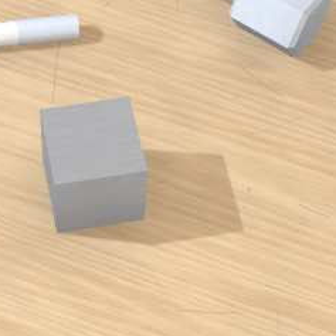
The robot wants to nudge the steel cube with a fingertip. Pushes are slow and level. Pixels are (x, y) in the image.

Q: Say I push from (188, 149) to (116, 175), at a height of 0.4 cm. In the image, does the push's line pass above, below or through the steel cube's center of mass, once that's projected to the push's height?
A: Through it

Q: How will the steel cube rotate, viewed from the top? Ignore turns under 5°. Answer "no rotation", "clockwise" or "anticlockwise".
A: no rotation
